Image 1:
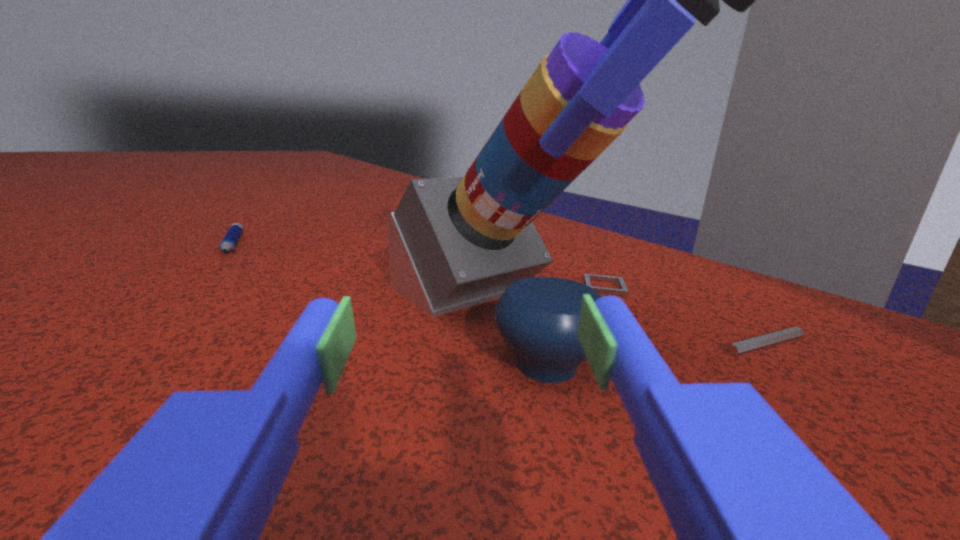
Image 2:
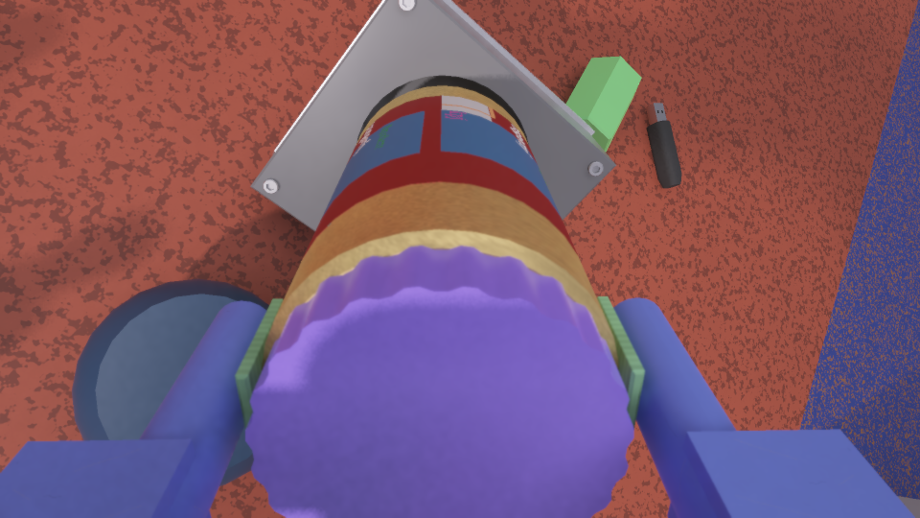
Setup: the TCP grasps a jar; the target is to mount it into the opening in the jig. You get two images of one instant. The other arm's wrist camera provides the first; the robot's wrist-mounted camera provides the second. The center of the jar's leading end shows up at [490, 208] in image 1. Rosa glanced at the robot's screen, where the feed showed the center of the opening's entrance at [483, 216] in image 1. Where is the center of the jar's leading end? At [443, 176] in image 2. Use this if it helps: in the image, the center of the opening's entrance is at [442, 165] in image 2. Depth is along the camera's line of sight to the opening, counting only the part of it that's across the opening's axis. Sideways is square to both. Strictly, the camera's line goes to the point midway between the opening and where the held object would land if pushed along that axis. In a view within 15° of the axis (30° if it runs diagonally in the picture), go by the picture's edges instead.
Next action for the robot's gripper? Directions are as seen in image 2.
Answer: It's lined up and straight, so push it straight in.

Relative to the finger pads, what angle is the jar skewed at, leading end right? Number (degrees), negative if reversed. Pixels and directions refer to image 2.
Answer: 0
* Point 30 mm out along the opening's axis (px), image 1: [502, 192]
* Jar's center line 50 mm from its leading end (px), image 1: [526, 164]
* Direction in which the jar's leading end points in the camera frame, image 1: [-0.46, 0.46, 0.76]
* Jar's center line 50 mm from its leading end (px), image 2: [442, 239]
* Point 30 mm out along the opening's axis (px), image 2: [443, 196]
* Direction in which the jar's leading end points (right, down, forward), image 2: [-0.02, -0.45, 0.89]
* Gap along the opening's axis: 11.2 mm
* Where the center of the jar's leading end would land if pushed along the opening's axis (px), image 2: [442, 165]
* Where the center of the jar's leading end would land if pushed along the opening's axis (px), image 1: [483, 216]
